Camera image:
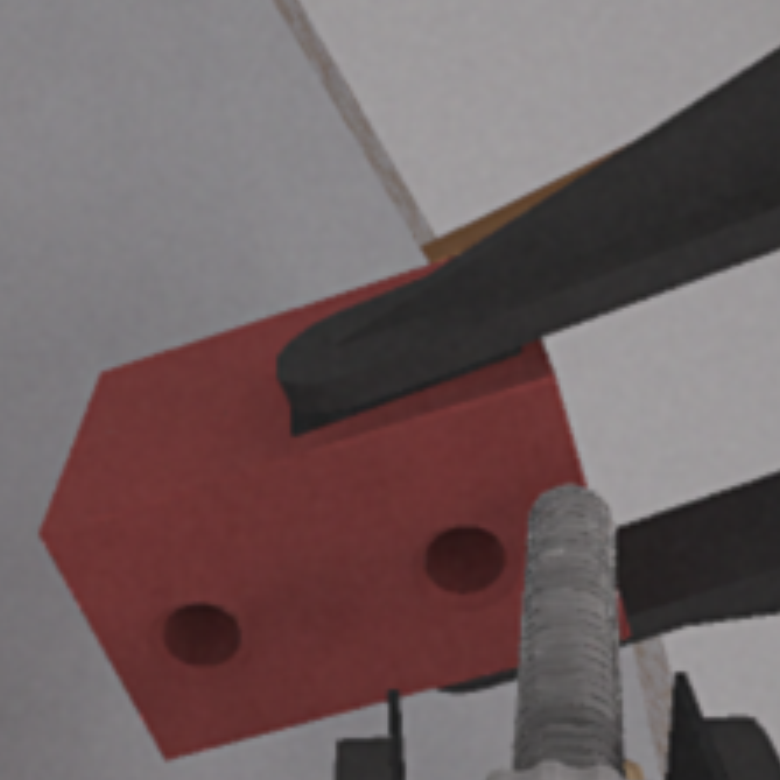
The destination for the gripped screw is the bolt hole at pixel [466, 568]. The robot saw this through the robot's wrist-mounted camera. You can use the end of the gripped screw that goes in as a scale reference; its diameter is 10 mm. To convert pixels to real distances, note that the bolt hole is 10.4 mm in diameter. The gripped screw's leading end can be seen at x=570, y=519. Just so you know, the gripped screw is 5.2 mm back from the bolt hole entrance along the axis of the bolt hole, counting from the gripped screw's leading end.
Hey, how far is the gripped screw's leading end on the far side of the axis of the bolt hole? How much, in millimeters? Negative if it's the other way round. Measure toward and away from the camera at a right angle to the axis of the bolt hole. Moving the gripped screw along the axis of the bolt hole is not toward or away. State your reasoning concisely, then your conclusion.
Tip at x=570, y=519, bolt hole at x=466, y=568
Gap along the axis ≈ 5.2 mm
Pushed straight in, it lands at x=563, y=496
Its miss has a component of 48.6 px nearer to the camera
Scale that way ≈ 6.77 px/mm
Offset = 48.6 / 6.77 = 7.2 mm
Final answer: -7.2
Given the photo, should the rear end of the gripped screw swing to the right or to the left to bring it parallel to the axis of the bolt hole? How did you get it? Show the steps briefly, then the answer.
Tip at x=570, y=519
30 mm back along its center line: x=569, y=682
If it were straight, that would be at x=622, y=684
The difference has a component of 51.8 px to the left
At about 10.49 px/mm, that's 51.8 / 10.49 = 4.9 mm
Its rear end leans asin(4.9 / 30) = 9° that way, so its tip points to the right
Final answer: Right
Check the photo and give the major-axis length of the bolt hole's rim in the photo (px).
83 px
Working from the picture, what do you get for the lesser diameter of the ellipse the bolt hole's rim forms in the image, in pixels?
68 px
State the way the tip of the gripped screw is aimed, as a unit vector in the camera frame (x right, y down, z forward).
[0.17, -0.49, 0.85]
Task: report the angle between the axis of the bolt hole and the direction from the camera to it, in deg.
35 degrees
